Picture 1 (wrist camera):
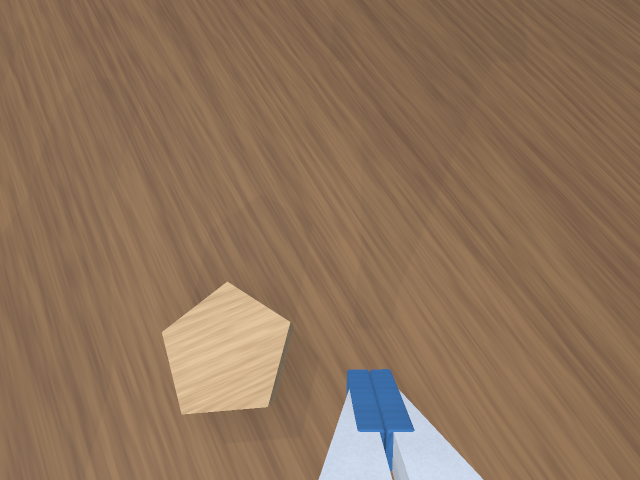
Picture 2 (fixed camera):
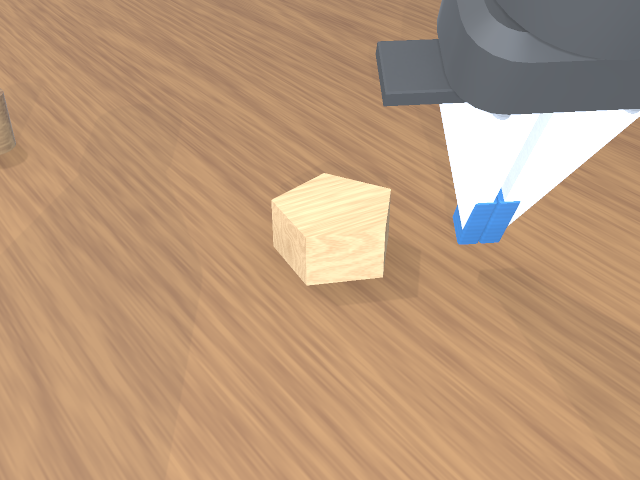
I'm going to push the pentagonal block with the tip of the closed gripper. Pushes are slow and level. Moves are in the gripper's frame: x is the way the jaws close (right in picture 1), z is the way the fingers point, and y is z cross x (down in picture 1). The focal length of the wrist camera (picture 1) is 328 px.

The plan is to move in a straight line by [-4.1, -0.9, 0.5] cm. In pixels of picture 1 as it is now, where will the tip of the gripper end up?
[256, 355]

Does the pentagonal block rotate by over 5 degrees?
No
